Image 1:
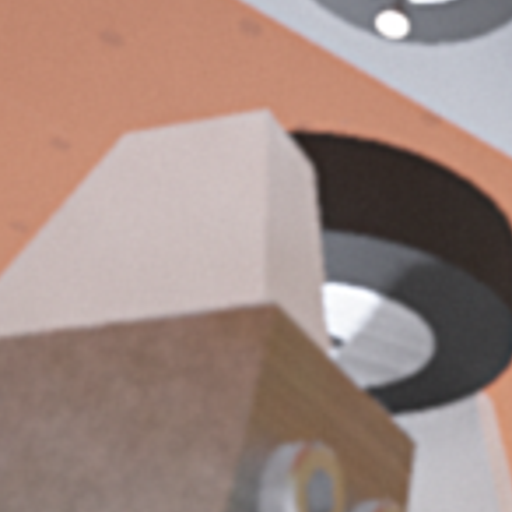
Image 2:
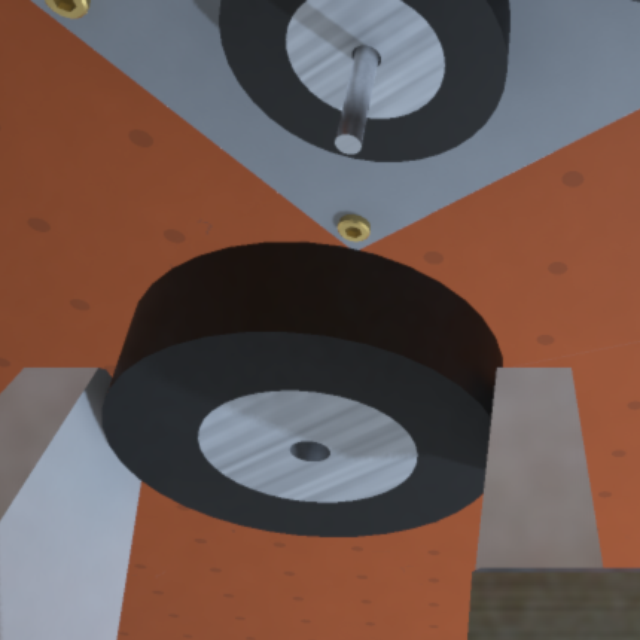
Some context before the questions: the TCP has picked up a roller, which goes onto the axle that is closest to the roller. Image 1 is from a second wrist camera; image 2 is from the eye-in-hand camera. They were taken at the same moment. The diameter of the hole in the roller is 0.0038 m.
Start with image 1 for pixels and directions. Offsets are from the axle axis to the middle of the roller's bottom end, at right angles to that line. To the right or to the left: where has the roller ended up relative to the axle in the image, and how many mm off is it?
To the left, 1 mm
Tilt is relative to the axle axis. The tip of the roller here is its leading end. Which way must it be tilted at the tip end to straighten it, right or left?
right
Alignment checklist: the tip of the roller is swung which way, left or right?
left
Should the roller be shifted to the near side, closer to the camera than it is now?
Yes
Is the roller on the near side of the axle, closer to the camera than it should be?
No
